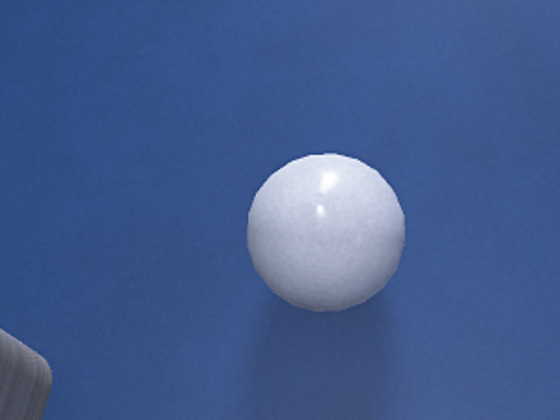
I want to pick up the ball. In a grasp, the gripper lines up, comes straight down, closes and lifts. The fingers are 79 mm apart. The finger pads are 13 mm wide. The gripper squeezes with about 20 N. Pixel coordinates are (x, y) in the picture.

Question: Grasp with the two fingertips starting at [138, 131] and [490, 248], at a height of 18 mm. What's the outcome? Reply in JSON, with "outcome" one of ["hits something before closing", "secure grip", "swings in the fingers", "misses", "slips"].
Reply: {"outcome": "secure grip"}
